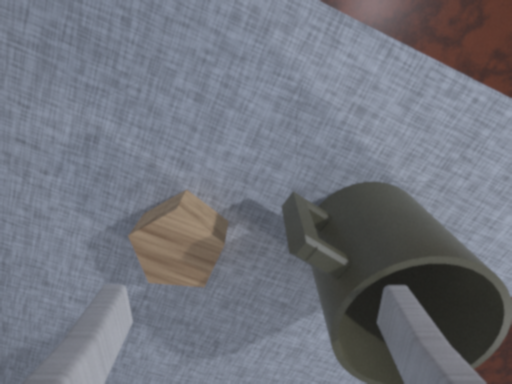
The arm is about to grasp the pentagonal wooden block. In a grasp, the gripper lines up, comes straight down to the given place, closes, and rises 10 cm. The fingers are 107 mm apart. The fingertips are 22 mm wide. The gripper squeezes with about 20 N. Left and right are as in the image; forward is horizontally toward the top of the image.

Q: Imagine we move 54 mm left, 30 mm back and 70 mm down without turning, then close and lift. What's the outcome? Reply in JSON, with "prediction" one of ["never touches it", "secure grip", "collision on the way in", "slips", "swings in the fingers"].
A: {"prediction": "secure grip"}

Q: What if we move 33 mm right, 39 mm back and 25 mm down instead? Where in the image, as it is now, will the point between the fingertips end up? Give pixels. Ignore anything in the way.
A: (315, 328)

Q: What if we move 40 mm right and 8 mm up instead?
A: (353, 320)

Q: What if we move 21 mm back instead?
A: (255, 341)

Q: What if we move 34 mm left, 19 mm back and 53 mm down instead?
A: (198, 265)
